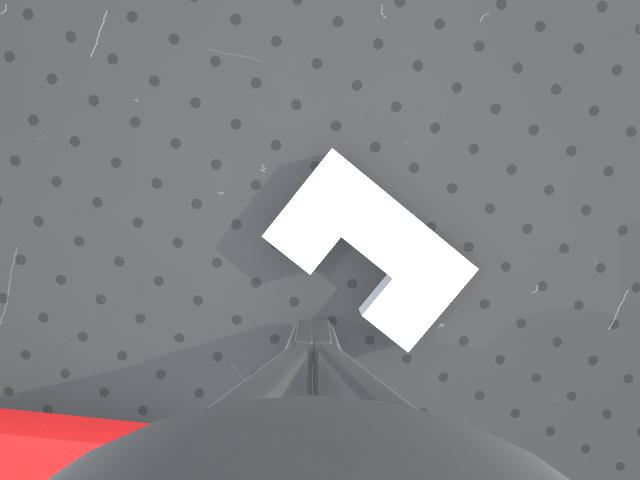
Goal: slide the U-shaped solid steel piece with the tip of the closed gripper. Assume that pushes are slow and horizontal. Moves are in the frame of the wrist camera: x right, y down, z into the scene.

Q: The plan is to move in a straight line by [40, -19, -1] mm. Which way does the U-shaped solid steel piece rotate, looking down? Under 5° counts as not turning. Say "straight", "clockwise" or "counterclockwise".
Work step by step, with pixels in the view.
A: The push goes from [313, 350] to [413, 302].
In the view, it goes mostly right.
The center of mass is at [372, 247].
The push's line passes below the center of mass.
Pushing right, below the center of mass, turns it counterclockwise.
Answer: counterclockwise

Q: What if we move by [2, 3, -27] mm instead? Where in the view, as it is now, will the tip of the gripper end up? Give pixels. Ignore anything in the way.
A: [316, 384]

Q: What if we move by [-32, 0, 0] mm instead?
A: [232, 350]
